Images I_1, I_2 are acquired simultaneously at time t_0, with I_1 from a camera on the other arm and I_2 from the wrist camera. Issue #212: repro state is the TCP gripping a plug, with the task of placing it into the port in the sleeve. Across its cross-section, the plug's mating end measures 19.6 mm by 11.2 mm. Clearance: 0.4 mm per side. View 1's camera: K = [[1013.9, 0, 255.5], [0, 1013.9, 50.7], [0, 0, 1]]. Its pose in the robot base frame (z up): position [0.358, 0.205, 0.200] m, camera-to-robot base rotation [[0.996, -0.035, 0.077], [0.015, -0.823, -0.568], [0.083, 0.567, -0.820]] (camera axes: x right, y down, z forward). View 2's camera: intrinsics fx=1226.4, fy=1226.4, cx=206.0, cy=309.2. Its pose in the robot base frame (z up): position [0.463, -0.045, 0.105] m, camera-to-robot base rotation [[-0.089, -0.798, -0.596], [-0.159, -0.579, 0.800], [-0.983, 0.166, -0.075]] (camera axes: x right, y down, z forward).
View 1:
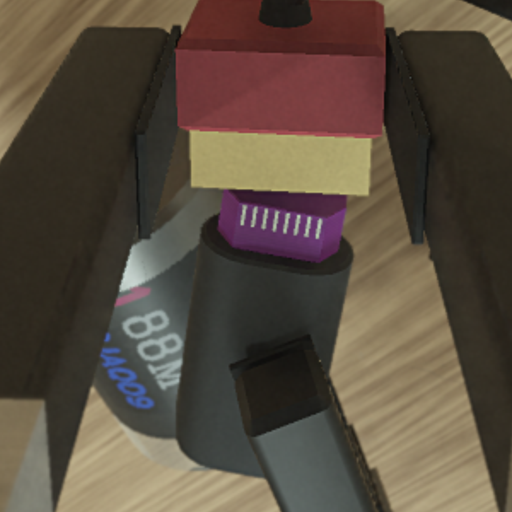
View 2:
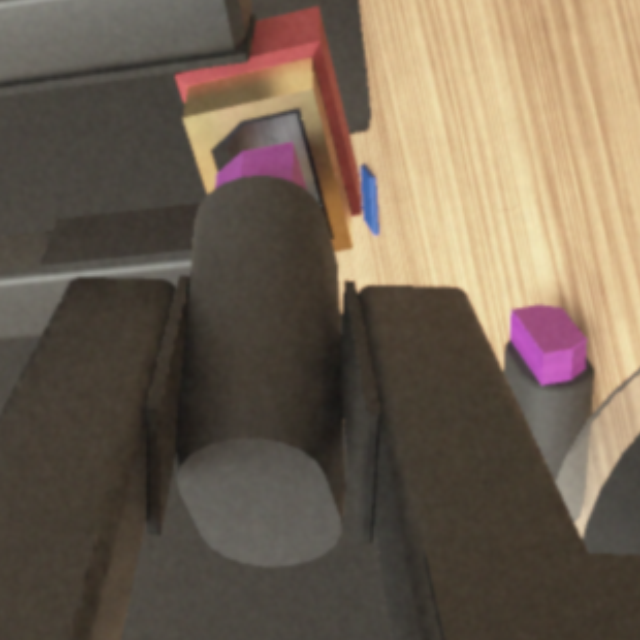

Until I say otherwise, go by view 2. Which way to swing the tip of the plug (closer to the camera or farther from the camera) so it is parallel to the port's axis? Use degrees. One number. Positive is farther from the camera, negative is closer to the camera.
+8
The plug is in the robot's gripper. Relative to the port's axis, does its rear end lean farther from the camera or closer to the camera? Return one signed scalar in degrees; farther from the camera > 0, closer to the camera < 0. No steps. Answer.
+8
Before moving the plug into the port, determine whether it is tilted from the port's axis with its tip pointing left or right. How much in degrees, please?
0 deg
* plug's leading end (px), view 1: (285, 191)
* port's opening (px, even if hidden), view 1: (284, 162)
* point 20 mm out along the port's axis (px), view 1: (283, 270)
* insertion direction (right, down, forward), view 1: [0.00, -0.93, -0.38]
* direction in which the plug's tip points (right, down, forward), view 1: [0.14, -0.93, -0.35]
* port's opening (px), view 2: (270, 185)
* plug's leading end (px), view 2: (269, 203)
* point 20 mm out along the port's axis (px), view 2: (268, 267)
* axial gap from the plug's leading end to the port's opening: 5.3 mm
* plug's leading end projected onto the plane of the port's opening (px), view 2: (270, 183)
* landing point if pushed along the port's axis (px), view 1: (286, 162)
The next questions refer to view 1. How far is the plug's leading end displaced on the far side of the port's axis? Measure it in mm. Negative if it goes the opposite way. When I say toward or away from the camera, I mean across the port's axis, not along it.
-0.1
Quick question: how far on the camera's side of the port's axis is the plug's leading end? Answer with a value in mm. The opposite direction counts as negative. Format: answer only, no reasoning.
+0.1
